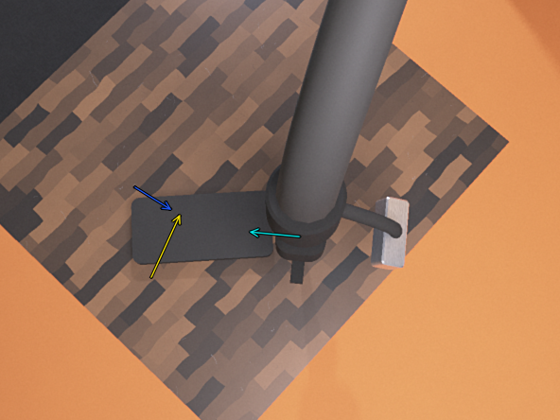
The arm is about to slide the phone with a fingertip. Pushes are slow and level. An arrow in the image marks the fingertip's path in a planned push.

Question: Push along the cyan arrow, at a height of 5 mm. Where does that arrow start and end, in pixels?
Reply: From (299, 236) to (250, 232)

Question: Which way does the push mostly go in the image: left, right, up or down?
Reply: left

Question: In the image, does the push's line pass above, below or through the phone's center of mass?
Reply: Through it

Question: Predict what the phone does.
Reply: It slides along with almost no turn.
